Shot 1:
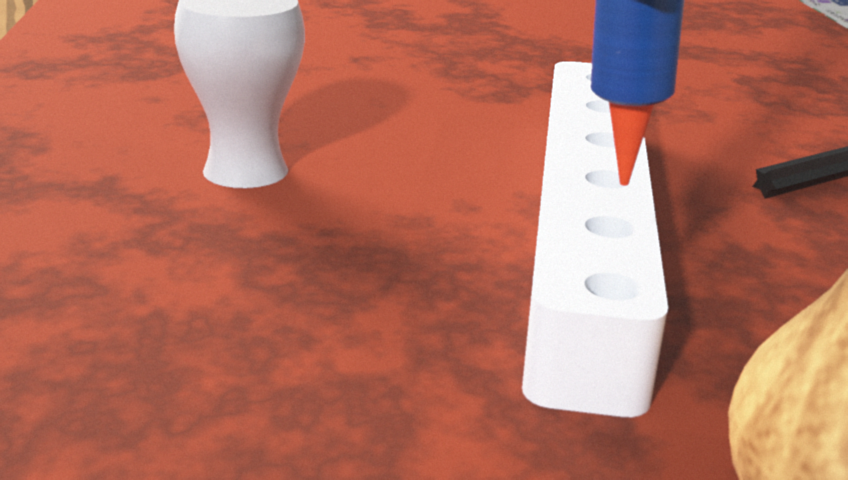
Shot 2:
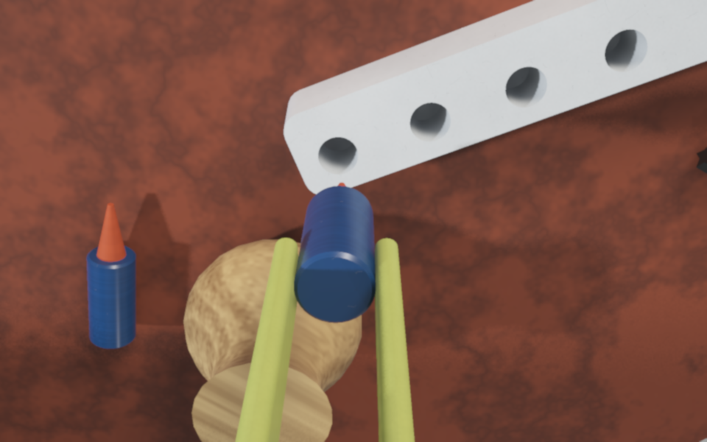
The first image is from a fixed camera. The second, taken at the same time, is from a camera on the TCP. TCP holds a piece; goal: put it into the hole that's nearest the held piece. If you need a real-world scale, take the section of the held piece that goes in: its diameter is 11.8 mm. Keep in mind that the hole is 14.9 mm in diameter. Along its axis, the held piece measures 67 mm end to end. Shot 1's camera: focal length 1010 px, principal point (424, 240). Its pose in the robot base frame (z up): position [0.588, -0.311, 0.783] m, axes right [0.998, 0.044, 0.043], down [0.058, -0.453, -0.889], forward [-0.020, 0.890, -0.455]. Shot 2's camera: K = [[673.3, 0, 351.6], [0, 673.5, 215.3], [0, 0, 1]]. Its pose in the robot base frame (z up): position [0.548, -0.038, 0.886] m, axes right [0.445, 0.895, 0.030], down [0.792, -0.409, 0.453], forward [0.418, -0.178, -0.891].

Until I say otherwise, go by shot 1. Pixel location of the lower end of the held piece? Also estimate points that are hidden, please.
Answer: (624, 184)
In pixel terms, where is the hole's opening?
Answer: (612, 286)
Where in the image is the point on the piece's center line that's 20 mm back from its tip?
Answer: (630, 108)
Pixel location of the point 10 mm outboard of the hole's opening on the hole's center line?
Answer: (617, 252)
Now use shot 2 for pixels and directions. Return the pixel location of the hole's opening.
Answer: (338, 155)
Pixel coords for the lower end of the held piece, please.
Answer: (341, 185)
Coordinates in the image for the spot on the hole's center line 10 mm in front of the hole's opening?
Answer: (338, 166)
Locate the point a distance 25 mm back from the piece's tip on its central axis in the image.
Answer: (339, 216)
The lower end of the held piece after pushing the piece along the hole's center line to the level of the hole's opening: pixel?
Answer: (340, 153)
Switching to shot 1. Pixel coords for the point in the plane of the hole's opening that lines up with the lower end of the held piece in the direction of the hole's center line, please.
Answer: (609, 283)
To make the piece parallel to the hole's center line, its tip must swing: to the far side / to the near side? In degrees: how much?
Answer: 2° to the near side
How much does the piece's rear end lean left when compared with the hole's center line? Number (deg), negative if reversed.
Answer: 3
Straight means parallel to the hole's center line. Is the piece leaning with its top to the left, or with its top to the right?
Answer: Top to the left
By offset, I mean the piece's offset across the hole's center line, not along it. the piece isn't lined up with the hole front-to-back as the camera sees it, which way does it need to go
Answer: forward, toward the camera
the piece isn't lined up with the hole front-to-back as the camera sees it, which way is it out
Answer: back, away from the camera
